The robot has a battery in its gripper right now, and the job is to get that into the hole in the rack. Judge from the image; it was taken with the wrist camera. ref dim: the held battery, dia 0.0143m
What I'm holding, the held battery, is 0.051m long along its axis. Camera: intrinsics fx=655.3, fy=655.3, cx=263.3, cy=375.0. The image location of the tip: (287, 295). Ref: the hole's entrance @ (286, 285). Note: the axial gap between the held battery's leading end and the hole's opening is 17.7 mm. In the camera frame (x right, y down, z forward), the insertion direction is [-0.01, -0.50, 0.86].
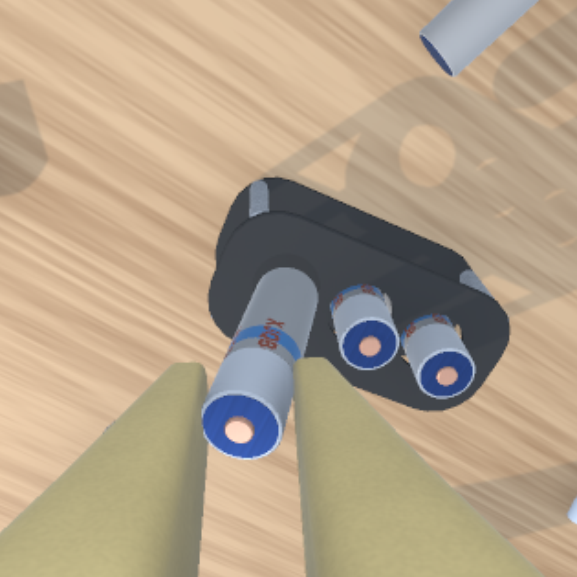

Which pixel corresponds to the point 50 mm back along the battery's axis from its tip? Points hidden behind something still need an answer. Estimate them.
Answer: (240, 427)
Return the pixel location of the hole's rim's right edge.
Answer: (319, 282)
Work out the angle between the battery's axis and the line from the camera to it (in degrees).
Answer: 27.2 degrees
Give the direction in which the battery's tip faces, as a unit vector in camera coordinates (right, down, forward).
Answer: [0.18, -0.53, 0.82]
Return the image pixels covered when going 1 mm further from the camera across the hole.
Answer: 3.7
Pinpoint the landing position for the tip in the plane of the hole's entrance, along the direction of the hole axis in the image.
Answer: (284, 267)
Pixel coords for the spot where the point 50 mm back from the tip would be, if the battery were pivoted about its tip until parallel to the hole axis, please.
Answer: (298, 418)
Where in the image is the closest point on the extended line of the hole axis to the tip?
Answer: (288, 315)
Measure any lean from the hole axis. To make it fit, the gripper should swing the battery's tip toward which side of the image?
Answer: Left
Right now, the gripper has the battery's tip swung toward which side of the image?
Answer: Right
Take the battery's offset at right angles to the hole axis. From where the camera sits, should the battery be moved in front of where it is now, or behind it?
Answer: behind
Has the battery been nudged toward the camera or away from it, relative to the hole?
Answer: Toward it
